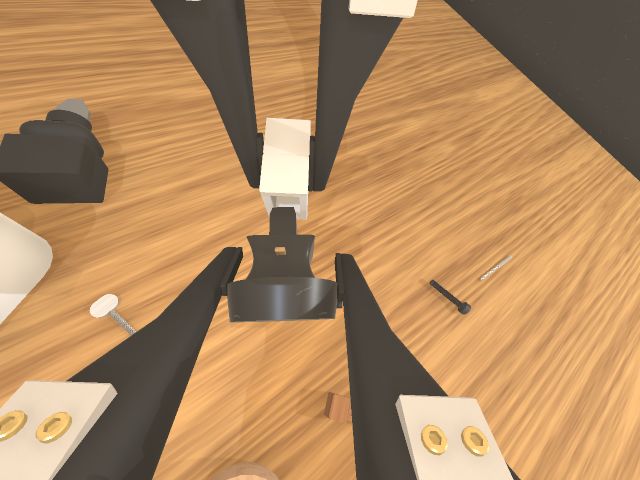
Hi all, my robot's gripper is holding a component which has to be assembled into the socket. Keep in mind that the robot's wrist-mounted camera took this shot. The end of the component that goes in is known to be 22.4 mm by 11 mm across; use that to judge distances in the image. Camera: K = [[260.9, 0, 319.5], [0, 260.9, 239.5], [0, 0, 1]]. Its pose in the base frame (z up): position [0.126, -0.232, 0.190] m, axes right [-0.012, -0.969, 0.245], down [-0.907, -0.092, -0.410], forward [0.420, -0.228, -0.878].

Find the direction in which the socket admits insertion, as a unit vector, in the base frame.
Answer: [0.99, 0.00, 0.16]

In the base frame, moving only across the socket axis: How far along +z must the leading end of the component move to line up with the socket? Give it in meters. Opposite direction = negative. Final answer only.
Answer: +0.002

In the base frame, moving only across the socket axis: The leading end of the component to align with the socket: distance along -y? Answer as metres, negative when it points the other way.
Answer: 0.000

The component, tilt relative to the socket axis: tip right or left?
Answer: Left

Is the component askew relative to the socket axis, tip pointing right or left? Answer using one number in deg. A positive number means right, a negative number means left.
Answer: -3

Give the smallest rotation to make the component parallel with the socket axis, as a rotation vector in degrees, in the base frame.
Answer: [0, -2, -3]

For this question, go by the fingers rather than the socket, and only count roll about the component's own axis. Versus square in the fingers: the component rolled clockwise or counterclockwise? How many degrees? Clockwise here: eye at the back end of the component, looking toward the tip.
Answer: 0°

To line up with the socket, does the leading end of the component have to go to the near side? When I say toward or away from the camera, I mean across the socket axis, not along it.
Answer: Yes

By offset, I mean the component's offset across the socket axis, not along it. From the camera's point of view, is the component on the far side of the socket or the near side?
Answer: The far side
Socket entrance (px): [286, 207]
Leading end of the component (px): [284, 215]
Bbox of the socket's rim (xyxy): [268, 195, 300, 217]
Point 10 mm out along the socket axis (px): [284, 228]
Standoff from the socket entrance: 0.003 m
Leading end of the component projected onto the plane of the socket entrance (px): [285, 209]
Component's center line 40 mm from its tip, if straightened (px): [278, 302]
